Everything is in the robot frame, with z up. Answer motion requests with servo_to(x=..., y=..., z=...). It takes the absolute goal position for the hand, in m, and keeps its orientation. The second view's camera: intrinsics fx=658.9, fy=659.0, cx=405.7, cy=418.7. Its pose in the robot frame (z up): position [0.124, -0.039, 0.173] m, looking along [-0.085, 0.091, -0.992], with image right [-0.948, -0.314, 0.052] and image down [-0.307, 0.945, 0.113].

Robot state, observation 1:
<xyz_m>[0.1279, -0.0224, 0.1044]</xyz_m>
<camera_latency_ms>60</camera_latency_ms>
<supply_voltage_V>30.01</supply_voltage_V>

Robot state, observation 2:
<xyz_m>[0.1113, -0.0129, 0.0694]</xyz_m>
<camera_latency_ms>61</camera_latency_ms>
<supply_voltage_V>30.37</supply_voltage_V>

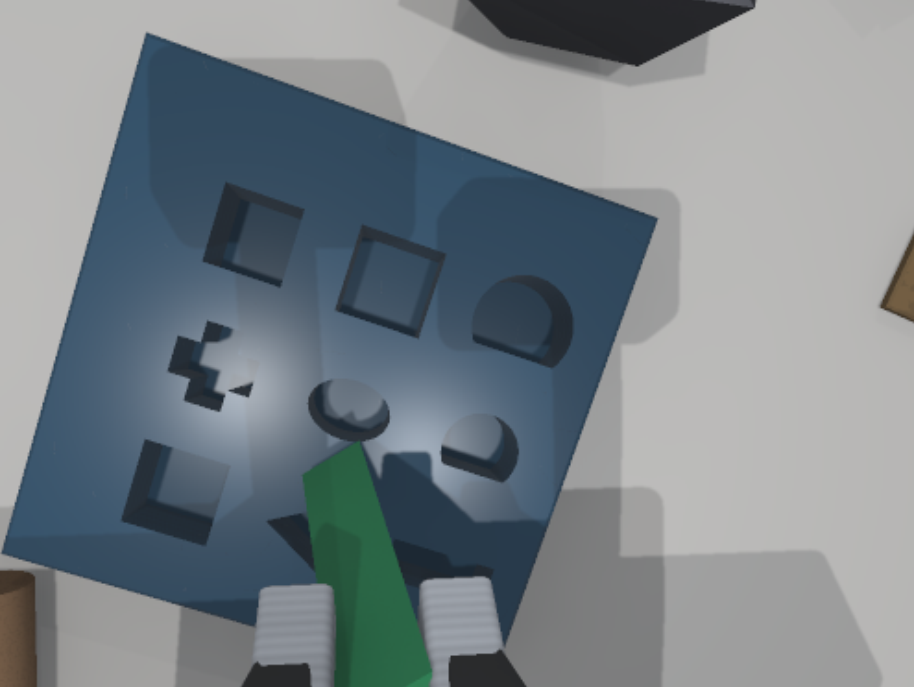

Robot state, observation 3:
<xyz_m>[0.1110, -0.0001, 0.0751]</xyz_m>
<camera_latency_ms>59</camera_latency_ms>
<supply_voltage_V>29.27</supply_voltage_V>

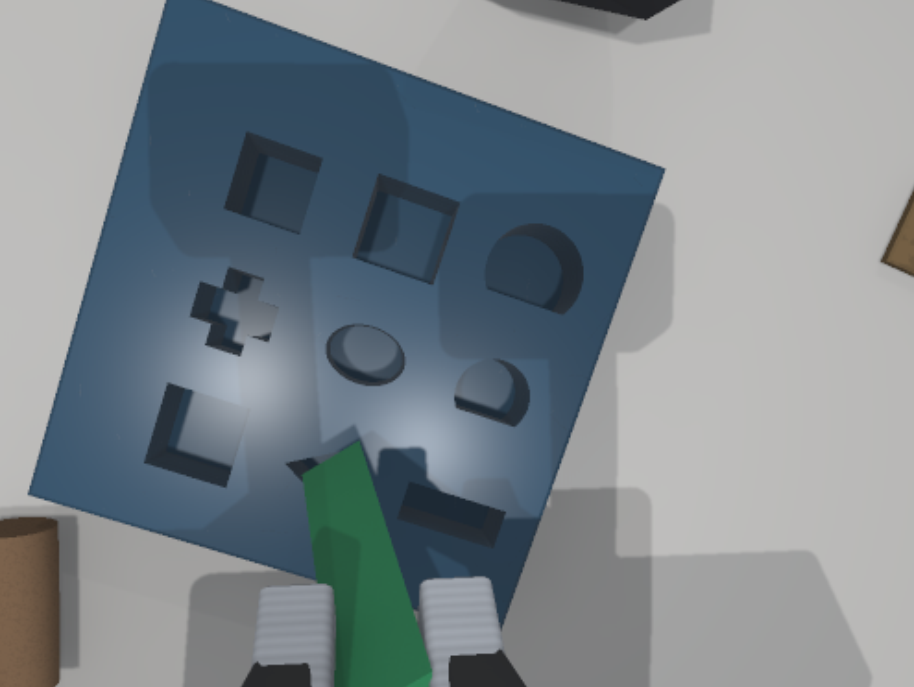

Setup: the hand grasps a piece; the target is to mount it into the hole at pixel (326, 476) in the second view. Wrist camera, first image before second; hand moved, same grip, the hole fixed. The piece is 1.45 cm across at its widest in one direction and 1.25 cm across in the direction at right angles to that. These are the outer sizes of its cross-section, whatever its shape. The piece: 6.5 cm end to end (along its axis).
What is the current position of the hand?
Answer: [0.1110, -0.0001, 0.0751]

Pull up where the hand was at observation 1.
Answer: [0.1279, -0.0224, 0.1044]

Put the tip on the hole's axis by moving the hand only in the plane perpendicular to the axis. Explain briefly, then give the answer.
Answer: Now at [0.1110, -0.0001, 0.0751]
Move by [0.0026, 0.0044, 0.0000]
x: 0.1110 + 0.0026 = 0.1136
y: -0.0001 + 0.0044 = 0.0043
z: 0.0751 + 0.0000 = 0.0751
Final answer: servo_to(x=0.1136, y=0.0043, z=0.0751)

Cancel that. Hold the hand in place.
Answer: servo_to(x=0.1110, y=-0.0001, z=0.0751)
